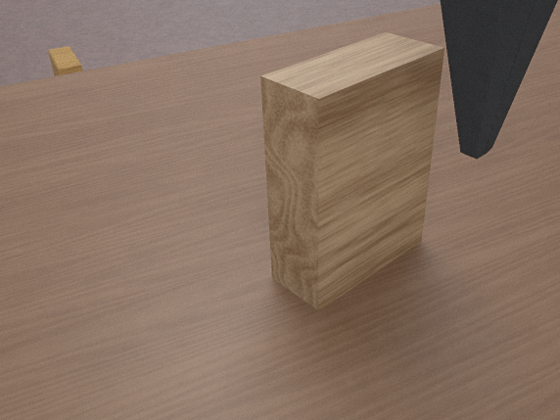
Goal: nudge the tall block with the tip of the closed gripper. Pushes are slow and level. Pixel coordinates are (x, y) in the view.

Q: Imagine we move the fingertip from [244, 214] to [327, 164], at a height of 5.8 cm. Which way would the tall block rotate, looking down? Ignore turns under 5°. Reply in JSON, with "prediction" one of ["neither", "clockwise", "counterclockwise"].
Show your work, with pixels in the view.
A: In the view, it goes mostly right.
The center of mass is at [352, 170]. Projected to the push's height, it's at [353, 148].
The push's line passes through the center of mass.
Pushing right, through the center of mass, slides it with almost no turn.
Answer: {"prediction": "neither"}
